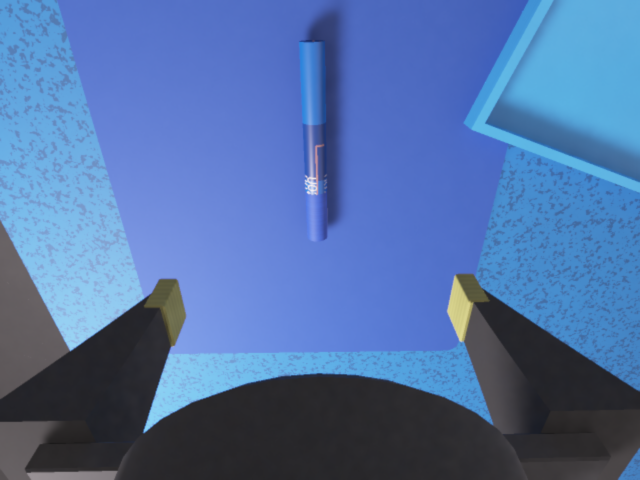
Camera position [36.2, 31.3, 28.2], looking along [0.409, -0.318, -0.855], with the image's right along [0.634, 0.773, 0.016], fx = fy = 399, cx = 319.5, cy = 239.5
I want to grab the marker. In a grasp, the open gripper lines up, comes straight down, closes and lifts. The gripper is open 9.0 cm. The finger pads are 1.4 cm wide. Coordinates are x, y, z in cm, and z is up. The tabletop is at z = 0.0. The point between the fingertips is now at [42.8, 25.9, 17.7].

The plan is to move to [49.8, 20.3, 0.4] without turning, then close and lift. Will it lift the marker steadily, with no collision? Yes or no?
No

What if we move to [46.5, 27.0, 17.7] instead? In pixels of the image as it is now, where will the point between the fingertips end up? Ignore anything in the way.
[405, 341]

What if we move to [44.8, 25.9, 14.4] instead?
[345, 274]

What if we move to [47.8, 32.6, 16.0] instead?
[539, 255]

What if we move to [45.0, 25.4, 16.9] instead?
[342, 323]
